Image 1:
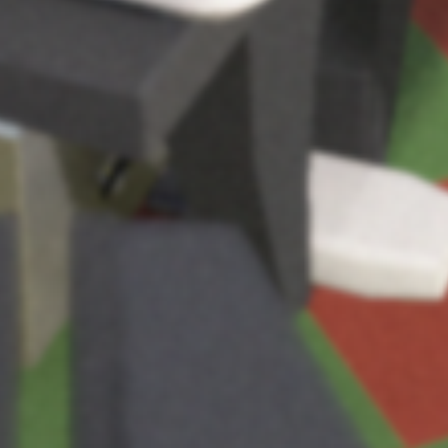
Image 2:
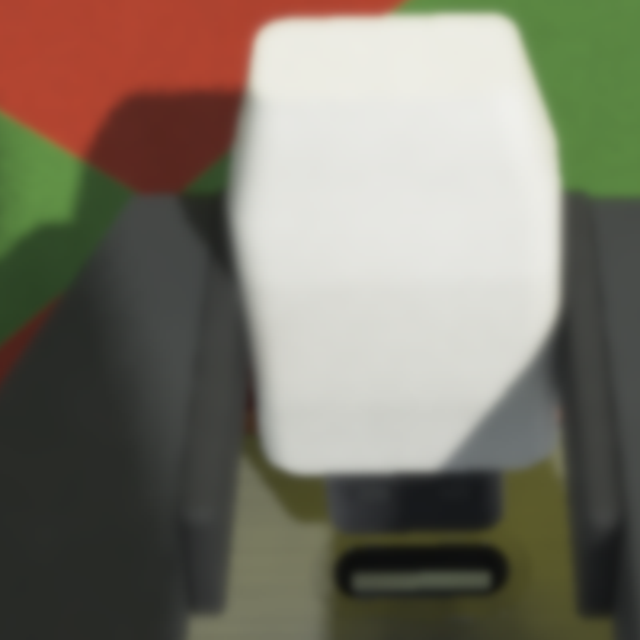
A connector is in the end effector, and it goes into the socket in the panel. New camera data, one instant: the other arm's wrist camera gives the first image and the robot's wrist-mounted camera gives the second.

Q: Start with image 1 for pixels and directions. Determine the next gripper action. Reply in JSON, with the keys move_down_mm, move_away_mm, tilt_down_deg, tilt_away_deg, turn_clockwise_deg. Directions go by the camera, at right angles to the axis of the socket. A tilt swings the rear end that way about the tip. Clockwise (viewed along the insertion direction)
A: {"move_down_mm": 0.0, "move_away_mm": 0.0, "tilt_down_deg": 0, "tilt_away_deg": 0, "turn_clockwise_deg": 0}
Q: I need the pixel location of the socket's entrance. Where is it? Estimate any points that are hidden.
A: (117, 168)
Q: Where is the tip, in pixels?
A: (162, 179)
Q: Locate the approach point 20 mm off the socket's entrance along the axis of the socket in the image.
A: (314, 216)
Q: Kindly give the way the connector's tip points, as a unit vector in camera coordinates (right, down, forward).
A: [-0.90, -0.14, 0.40]
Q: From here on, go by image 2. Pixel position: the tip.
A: (416, 512)
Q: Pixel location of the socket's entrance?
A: (421, 571)
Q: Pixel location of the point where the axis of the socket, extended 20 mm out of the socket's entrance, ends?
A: (401, 294)
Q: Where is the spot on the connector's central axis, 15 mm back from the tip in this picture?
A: (402, 298)
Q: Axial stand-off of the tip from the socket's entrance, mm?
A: 5 mm
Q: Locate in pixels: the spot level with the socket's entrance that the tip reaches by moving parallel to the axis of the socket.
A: (420, 570)
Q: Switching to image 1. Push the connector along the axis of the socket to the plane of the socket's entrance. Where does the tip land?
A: (117, 168)
